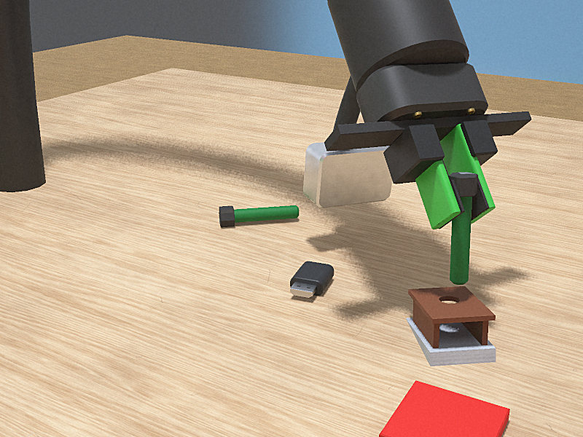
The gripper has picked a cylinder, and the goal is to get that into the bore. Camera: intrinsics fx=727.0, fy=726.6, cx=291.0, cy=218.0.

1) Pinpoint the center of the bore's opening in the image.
(449, 299)

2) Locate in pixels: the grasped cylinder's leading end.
(458, 282)

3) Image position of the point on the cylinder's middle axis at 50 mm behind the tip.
(462, 191)

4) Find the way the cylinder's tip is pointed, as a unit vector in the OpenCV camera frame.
[0.02, 0.97, 0.24]

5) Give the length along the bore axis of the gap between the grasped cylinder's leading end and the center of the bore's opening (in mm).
9.6 mm

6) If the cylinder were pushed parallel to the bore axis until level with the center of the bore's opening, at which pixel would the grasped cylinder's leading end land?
(458, 299)
